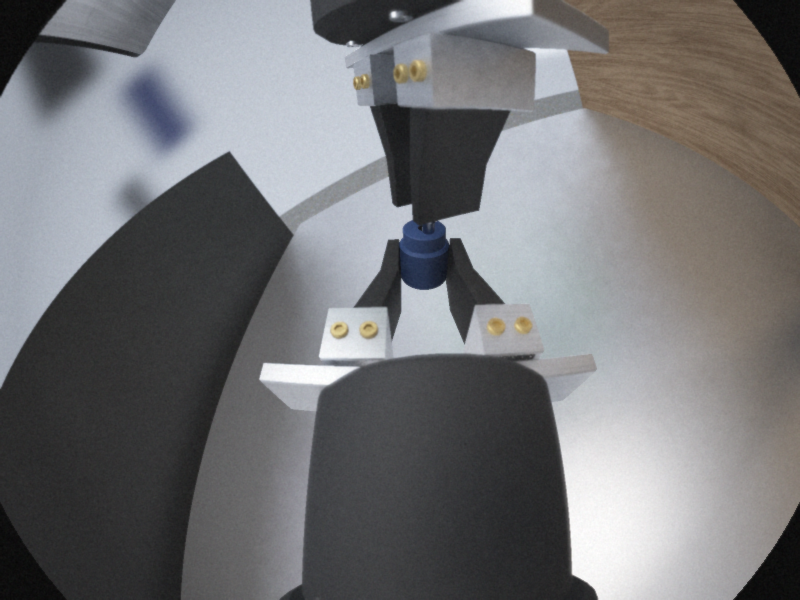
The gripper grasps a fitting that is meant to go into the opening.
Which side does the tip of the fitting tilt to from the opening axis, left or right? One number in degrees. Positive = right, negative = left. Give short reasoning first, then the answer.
Tip at (428, 231)
10 mm back along its center line: (429, 207)
If it were straight, that would be at (428, 207)
The difference has a component of 0.9 px right
At about 2.89 px/mm, that's 0.9 / 2.89 = 0.3 mm
Its tail end leans asin(0.3 / 10) = 2° that way, so its tip points left
=> -2

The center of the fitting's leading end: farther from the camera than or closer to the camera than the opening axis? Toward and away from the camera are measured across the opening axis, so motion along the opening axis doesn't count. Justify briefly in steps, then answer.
Tip at (428, 231), opening at (424, 227)
Gap along the axis ≈ 0.3 mm
Pushed straight in, it lands at (428, 231)
Its miss has a component of 4.0 px closer to the camera
Scale that way ≈ 1.37 px/mm
Offset = 4.0 / 1.37 = 2.9 mm
=> closer
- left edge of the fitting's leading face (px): (422, 231)
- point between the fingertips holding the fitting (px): (434, 206)
